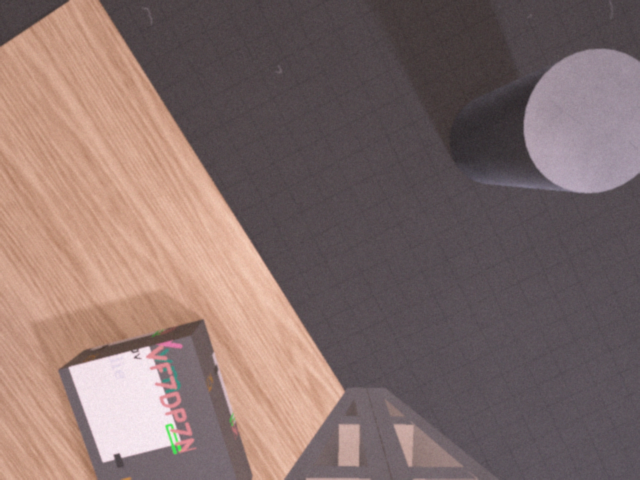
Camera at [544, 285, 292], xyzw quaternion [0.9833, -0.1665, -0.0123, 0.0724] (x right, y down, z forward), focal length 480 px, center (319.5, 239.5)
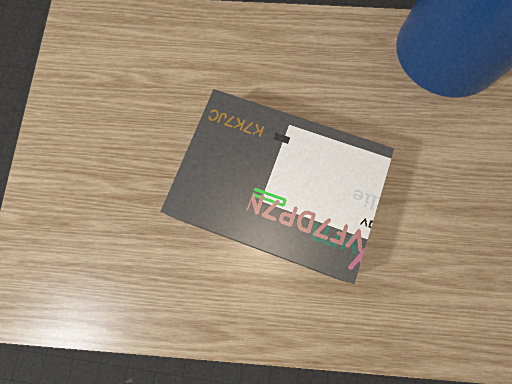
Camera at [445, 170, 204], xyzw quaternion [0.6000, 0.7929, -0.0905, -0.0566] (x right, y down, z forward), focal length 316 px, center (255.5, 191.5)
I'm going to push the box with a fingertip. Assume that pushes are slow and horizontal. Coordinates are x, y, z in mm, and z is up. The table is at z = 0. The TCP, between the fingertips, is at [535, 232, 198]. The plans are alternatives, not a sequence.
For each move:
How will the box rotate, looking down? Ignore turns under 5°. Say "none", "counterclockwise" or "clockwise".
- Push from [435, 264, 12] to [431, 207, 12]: clockwise
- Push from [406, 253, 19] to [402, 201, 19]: none
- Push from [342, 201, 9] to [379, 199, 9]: clockwise
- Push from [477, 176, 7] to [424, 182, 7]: counterclockwise
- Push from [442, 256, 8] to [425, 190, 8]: clockwise
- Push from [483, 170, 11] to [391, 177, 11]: counterclockwise
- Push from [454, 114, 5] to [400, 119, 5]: clockwise
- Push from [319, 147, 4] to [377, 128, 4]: counterclockwise
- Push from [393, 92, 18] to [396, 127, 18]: none
